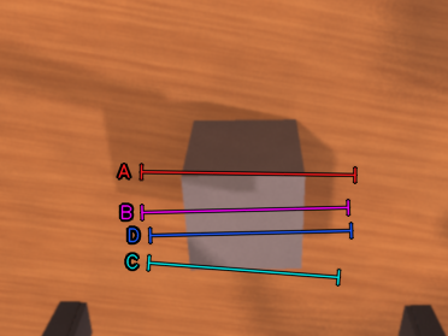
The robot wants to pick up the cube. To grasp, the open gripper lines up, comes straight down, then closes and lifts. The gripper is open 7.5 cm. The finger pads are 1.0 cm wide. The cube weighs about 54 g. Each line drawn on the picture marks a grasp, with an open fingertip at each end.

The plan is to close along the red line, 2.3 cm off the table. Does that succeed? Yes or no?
Yes
